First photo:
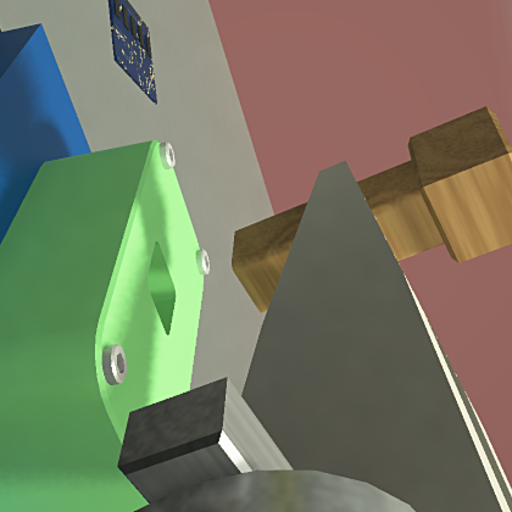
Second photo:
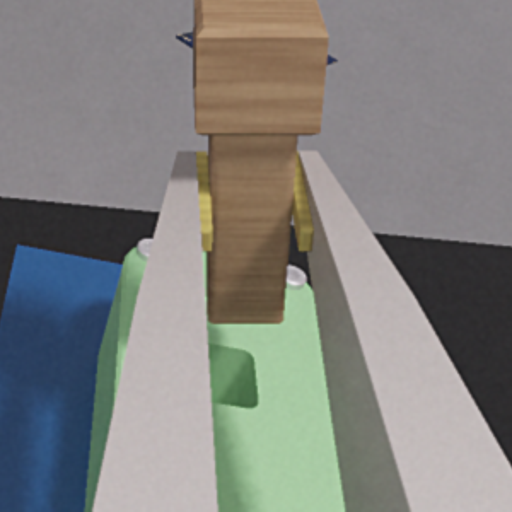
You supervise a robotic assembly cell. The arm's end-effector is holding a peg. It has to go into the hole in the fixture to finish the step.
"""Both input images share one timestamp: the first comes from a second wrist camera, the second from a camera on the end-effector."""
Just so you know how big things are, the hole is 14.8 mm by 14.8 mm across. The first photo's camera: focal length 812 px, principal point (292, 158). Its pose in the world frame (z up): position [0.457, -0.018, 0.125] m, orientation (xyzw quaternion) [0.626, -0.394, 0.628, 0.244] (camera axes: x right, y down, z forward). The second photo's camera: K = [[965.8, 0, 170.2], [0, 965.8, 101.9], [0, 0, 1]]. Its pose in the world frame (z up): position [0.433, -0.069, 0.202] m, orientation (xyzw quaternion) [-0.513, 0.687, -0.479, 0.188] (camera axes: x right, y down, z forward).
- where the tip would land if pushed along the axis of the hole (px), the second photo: (217, 371)
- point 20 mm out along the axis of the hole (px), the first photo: (259, 270)
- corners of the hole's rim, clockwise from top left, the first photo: (156, 236), (176, 292), (168, 340), (146, 282)
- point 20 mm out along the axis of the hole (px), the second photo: (247, 289)
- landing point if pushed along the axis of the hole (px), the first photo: (162, 286)
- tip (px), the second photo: (243, 298)
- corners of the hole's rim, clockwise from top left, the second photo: (177, 337), (253, 351), (260, 410), (178, 396)

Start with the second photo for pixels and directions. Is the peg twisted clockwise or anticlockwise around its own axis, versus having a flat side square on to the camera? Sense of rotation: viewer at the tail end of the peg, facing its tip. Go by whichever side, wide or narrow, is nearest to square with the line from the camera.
anticlockwise
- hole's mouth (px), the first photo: (162, 287)
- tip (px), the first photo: (248, 271)

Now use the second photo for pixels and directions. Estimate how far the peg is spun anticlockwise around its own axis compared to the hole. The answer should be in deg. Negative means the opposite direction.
0

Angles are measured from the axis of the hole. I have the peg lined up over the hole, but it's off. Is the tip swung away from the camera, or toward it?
Away from the camera.

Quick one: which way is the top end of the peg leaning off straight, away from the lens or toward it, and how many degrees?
Toward the lens, 5°
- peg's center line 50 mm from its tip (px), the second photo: (256, 40)
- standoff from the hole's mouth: 18 mm

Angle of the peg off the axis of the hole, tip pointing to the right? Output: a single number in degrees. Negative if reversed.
13

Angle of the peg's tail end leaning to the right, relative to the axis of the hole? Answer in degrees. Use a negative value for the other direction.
-13
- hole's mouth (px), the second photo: (217, 373)
